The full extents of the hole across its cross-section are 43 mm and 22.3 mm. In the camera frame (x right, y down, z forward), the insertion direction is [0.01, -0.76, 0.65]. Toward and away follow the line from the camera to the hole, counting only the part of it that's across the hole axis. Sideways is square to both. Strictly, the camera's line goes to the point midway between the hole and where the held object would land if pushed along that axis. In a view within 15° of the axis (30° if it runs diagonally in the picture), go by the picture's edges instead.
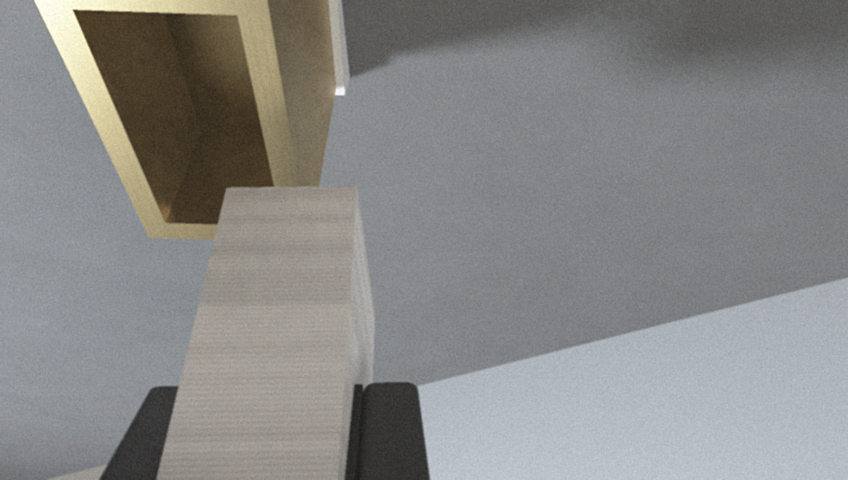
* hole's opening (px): (195, 136)
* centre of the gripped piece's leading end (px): (312, 259)
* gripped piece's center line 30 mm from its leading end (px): (293, 421)
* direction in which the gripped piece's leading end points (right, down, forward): [-0.02, -0.80, 0.60]
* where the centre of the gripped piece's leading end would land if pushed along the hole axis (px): (317, 226)
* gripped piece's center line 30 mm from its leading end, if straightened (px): (285, 415)
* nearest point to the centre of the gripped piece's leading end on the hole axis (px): (181, 169)

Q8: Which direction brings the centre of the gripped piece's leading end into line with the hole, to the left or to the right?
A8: left

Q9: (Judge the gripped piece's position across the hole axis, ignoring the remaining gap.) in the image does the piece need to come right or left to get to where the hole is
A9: left

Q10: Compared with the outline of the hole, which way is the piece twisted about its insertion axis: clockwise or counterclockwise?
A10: It's twisted counterclockwise.

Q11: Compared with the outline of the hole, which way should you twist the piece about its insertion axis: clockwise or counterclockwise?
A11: Twist it clockwise.

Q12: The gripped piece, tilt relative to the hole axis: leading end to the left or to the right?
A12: left

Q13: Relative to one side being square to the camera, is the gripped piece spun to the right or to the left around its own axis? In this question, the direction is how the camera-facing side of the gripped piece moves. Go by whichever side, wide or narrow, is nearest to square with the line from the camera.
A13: left

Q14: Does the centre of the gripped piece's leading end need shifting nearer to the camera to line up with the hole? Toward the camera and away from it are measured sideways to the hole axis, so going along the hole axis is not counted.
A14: yes

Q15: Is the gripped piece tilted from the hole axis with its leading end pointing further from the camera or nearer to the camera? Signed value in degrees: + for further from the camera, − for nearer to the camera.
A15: -3
